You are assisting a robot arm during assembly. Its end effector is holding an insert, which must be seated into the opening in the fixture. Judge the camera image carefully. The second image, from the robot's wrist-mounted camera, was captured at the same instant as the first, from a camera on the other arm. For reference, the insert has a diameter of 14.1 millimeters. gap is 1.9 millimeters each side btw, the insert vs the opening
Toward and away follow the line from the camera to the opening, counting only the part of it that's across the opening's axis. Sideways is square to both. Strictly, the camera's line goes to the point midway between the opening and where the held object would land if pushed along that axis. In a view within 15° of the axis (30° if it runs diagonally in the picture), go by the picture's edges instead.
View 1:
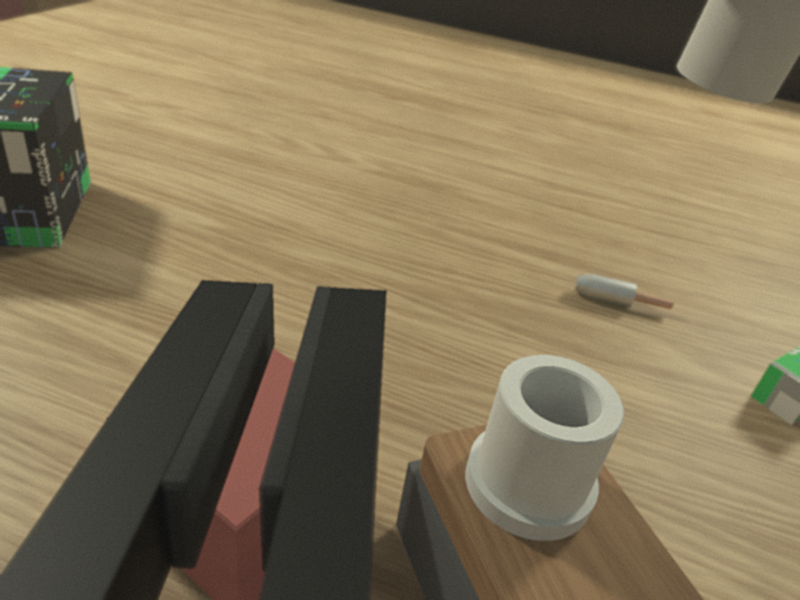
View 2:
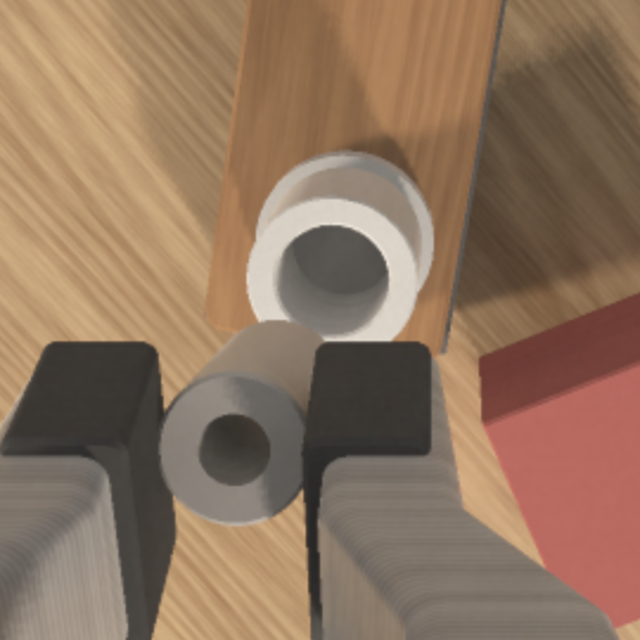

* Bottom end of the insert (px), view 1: (724, 81)
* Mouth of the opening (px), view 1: (561, 395)
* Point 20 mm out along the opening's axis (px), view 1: (588, 322)
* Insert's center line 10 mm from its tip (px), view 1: (762, 10)
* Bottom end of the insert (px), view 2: (277, 385)
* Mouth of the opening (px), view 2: (332, 280)
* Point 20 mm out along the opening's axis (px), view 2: (320, 317)
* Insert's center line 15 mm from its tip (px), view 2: (253, 420)
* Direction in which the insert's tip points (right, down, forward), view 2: [0.04, -0.07, 1.00]
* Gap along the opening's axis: 70.5 mm
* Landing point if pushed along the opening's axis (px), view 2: (333, 234)
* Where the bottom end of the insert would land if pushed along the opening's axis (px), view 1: (584, 418)
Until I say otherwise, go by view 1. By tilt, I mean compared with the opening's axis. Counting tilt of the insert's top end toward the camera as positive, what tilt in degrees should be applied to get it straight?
-2°
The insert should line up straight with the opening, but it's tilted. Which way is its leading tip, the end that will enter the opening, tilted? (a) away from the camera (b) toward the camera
a
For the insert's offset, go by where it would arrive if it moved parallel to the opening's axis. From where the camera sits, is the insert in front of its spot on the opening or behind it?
in front
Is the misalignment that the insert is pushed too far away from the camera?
No
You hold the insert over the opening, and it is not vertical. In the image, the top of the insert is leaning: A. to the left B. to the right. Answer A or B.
B
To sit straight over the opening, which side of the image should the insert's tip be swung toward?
Right
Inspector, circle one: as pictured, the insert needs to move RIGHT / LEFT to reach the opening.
Left
